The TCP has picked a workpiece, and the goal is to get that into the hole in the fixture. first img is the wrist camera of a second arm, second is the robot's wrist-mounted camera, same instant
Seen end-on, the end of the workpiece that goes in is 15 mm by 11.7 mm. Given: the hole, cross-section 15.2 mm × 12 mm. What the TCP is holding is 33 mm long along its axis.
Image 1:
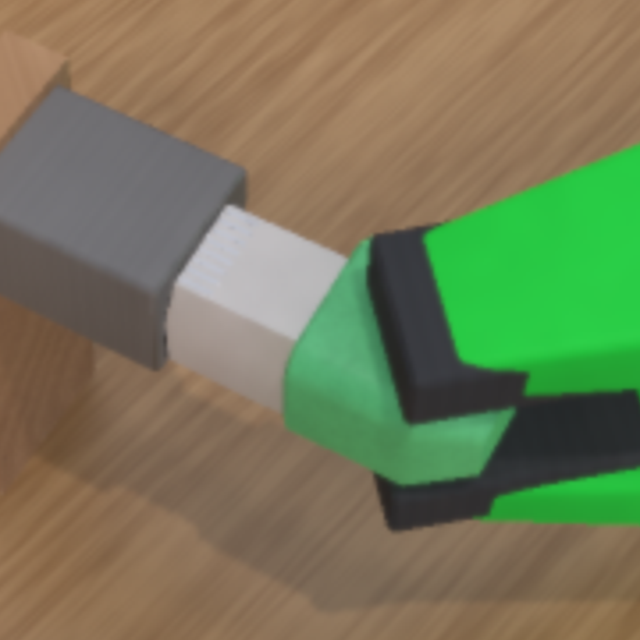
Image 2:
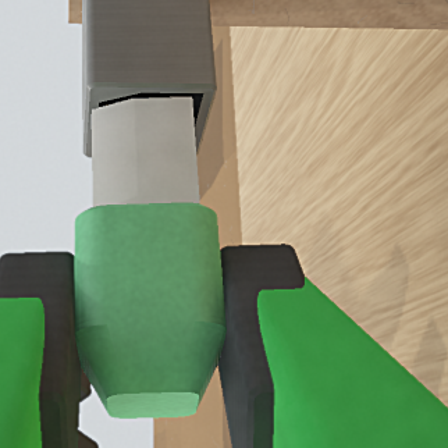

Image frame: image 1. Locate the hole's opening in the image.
(202, 273)
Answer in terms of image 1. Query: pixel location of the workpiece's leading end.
(201, 273)
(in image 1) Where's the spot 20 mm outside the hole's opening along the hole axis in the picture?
(380, 356)
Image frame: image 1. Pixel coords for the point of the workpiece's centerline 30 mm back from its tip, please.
(474, 401)
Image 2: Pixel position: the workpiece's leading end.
(141, 128)
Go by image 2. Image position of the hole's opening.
(146, 125)
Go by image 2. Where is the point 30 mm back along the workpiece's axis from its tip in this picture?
(151, 375)
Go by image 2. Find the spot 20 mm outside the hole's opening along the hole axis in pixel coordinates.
(153, 282)
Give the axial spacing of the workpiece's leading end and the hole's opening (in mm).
0.2 mm
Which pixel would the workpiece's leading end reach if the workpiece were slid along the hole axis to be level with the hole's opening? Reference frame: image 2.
(141, 127)
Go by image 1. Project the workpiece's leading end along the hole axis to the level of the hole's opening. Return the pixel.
(200, 273)
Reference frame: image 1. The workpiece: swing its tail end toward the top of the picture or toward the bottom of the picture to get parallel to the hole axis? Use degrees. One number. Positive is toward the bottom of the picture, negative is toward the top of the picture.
0
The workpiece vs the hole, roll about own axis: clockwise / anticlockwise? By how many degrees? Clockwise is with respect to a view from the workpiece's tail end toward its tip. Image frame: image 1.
Anticlockwise, 5 deg
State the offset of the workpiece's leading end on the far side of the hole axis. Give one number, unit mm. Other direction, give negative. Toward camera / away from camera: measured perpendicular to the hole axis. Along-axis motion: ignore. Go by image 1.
-0.8
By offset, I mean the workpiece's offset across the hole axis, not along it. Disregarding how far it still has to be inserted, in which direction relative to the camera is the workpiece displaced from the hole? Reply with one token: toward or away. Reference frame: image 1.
toward
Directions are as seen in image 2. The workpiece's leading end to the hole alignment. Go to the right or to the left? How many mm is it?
Right, 0.6 mm
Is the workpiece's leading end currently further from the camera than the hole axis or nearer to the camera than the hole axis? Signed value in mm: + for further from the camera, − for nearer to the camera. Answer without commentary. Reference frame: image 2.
0.4
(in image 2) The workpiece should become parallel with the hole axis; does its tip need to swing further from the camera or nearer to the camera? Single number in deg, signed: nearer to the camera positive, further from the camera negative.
0
